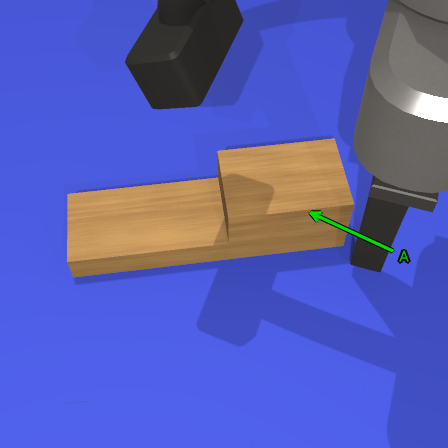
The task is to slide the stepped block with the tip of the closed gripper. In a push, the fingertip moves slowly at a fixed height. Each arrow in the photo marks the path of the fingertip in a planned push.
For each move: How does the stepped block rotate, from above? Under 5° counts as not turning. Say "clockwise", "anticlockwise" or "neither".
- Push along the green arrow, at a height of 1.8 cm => anticlockwise
